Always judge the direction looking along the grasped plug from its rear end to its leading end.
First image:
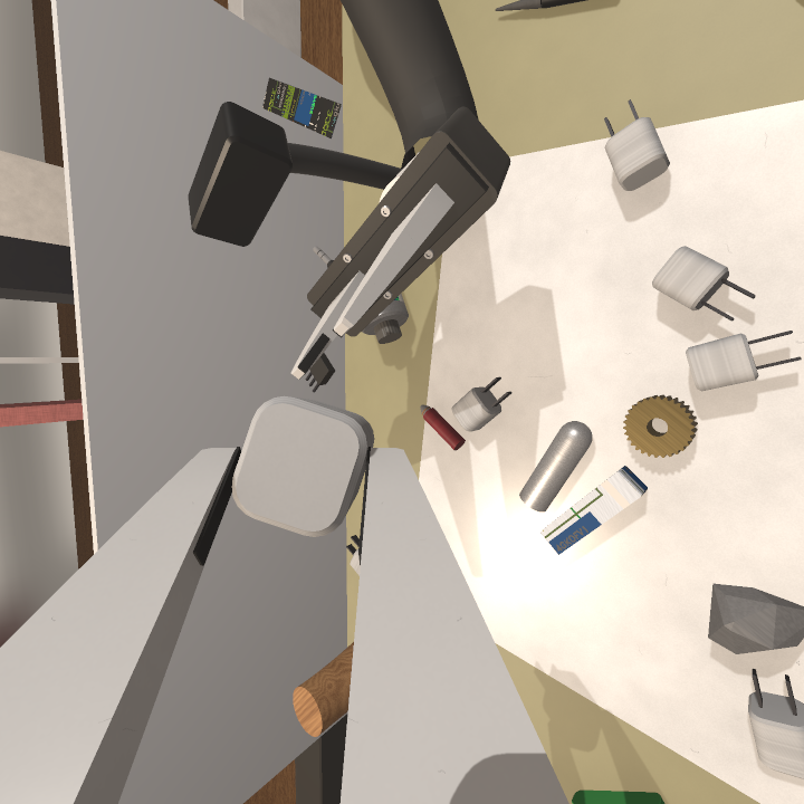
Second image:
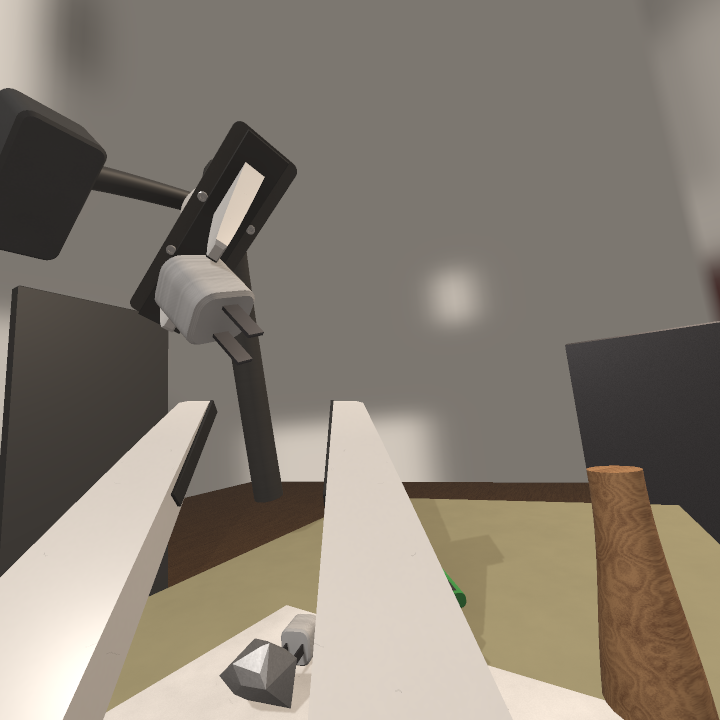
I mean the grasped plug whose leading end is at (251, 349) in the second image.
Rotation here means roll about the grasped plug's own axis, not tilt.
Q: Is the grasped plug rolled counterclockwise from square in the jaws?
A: No
